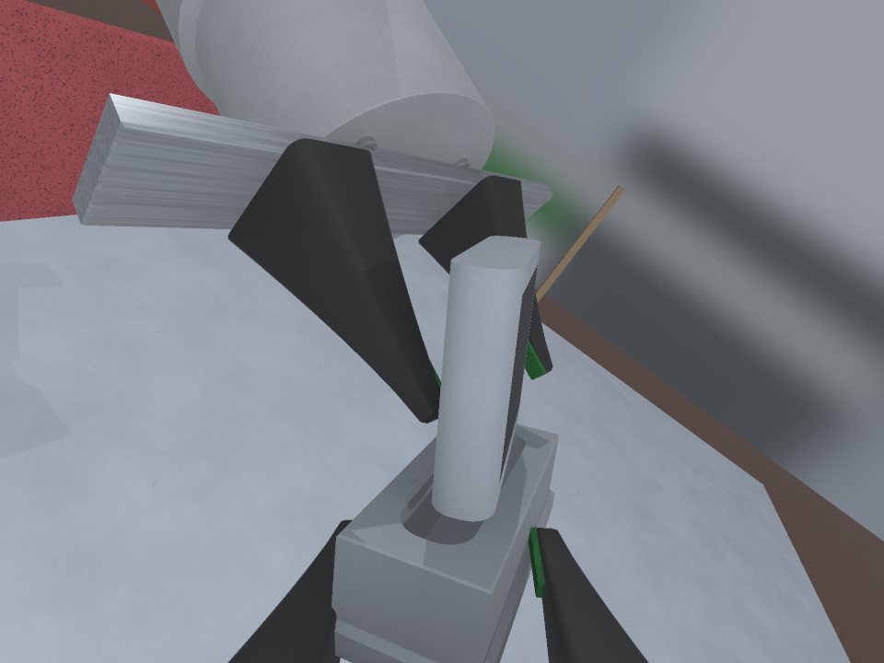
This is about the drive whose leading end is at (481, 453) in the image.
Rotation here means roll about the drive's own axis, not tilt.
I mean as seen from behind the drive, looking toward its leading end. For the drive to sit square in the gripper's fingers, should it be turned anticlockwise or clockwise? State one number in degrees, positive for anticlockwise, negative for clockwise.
-25
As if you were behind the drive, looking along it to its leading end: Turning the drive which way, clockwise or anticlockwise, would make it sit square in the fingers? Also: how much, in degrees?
clockwise, 25°
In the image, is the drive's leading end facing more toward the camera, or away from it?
away
